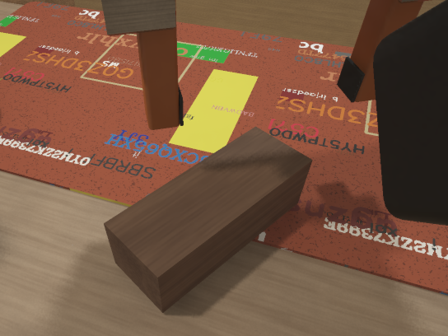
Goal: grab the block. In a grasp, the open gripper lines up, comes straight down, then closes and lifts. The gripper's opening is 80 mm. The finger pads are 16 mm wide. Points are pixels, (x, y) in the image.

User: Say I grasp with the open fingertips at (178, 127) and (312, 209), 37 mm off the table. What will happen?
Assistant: The fingers miss it, and close on air.
